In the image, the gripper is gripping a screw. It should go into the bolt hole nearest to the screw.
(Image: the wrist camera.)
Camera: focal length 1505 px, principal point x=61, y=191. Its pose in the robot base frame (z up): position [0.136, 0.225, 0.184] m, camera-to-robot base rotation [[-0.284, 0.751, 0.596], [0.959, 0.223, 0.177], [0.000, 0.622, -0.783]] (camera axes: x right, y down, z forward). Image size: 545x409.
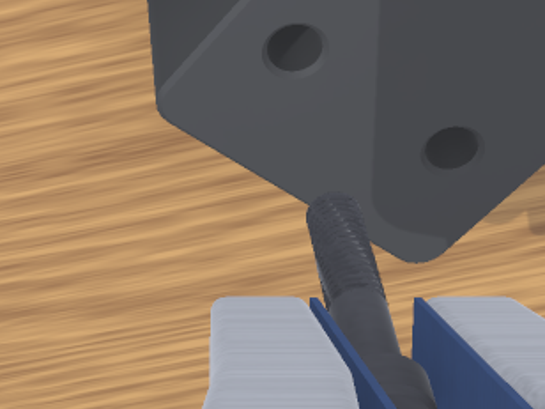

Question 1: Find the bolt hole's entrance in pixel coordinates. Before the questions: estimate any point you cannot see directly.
x=295, y=51
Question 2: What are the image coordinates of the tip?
x=332, y=212
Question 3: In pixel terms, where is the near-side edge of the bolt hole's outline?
x=290, y=28
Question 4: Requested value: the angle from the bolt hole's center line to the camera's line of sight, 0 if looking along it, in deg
34 degrees
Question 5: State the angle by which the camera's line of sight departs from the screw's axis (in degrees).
37 degrees
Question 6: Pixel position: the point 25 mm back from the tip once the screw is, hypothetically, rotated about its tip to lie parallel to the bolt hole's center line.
x=370, y=381
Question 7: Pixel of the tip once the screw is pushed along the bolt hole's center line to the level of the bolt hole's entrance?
x=297, y=53
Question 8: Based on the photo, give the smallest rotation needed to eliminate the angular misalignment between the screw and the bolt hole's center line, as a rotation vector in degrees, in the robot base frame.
[-1, 3, 0]
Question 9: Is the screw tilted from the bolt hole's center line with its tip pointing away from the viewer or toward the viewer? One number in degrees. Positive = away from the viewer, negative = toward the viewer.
3
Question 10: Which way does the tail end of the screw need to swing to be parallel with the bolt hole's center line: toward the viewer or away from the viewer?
away
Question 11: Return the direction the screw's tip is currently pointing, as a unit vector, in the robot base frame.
[0.06, 0.02, -1.00]
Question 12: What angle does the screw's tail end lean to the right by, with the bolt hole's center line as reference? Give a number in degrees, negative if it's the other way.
1
